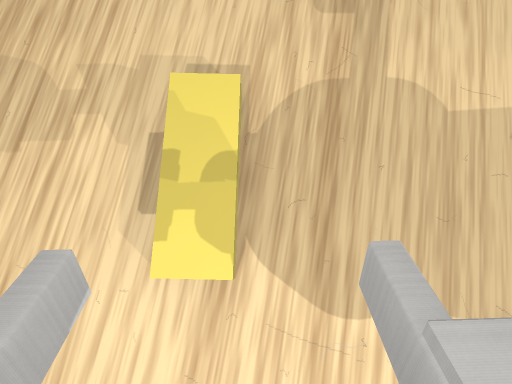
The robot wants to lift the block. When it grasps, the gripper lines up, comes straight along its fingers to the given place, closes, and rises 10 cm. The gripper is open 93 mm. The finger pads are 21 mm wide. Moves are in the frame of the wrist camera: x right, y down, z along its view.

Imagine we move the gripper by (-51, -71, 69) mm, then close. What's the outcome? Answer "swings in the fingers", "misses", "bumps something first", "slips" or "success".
bumps something first
